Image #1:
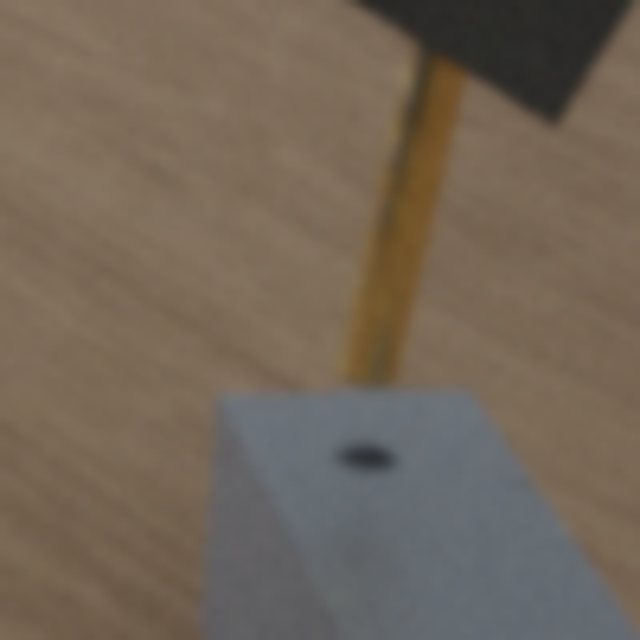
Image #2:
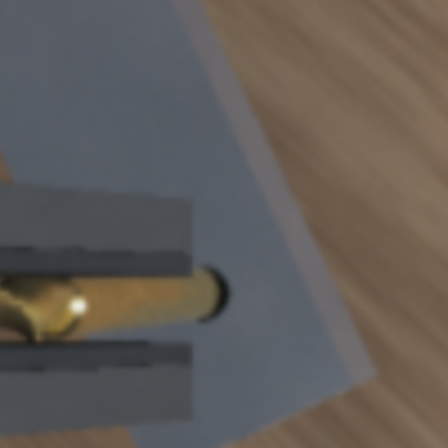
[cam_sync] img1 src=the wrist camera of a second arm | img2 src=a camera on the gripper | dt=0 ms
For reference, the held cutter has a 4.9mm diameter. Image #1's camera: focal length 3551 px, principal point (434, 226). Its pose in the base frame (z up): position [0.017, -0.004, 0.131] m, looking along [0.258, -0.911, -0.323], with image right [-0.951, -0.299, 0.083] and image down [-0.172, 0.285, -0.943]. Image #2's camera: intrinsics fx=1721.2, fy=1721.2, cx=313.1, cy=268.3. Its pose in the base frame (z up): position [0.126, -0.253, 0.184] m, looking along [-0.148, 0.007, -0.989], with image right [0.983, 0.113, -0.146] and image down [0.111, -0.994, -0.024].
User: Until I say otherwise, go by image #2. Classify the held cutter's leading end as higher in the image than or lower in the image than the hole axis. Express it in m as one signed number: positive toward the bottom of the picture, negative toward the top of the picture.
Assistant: 0.0000

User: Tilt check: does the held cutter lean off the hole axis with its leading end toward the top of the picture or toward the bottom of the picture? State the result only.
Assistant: Up

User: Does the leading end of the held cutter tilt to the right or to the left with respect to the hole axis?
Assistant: Right

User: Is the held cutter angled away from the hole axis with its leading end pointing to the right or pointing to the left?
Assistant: Right
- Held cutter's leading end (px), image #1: (365, 379)
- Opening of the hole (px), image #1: (367, 458)
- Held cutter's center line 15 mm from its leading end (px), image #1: (406, 202)
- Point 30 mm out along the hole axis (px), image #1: (397, 99)
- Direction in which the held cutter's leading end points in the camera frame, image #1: [-0.22, 0.93, 0.30]
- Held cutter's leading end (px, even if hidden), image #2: (194, 293)
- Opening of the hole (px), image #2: (202, 293)
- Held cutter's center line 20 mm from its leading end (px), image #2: (110, 301)
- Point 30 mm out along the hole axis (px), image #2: (122, 290)
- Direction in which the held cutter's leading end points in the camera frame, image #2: [0.27, -0.02, 0.96]
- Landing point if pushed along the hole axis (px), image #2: (209, 293)
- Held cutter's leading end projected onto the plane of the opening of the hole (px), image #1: (359, 456)
